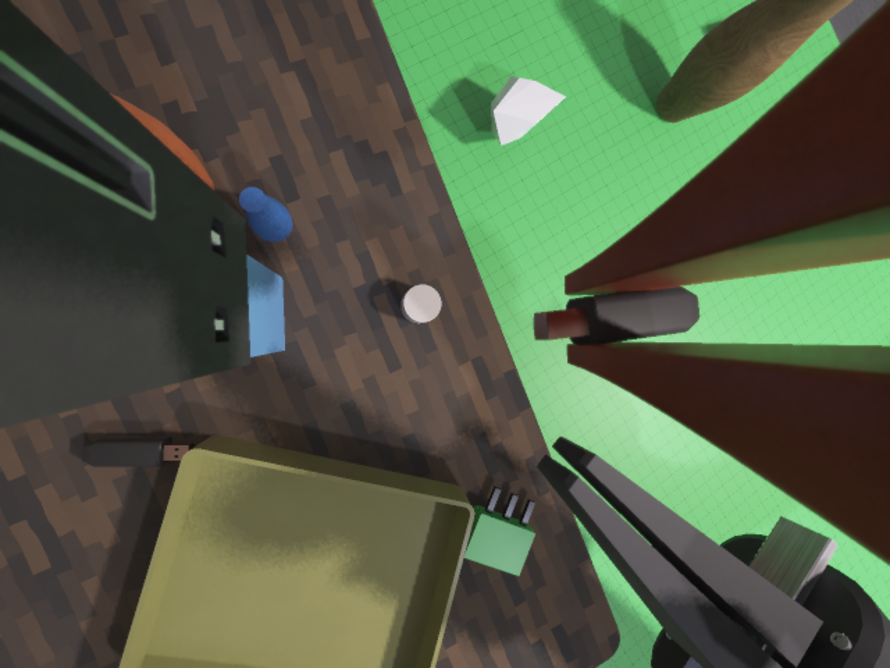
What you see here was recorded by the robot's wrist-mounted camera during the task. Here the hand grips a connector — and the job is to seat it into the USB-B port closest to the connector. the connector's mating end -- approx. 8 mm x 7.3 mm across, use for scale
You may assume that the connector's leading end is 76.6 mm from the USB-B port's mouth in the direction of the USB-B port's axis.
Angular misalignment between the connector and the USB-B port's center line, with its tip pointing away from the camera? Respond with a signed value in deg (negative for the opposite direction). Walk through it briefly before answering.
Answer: If it were straight, the connector would be seen about 114° from end-on
It's seen about 119° from end-on
Its rear end leans 119 - 114 = 5° away from the camera, so its tip points toward the camera
Final answer: -5

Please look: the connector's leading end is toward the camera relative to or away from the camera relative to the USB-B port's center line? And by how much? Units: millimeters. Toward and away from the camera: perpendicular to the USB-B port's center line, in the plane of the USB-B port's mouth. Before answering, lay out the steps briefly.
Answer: Tip at [540, 326], USB-B port at [222, 324]
Gap along the axis ≈ 76.6 mm
Pushed straight in, it lands at [221, 337]
Its miss has a component of 1.6 px toward the camera
Scale that way ≈ 1.59 px/mm
Offset = 1.6 / 1.59 = 1.0 mm
Final answer: toward, 1.0 mm

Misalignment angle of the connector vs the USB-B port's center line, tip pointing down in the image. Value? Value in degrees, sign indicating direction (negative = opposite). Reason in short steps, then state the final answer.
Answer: Tip at [540, 326]
30 mm back along its center line: [635, 314]
If it were straight, that would be at [642, 322]
The difference has a component of 8.2 px up in the image
At about 3.6 px/mm, that's 8.2 / 3.6 = 2.3 mm
Its rear end leans asin(2.3 / 30) = 4° that way, so its tip points down in the image
Final answer: 4

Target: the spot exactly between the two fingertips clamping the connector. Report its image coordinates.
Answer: [591, 318]
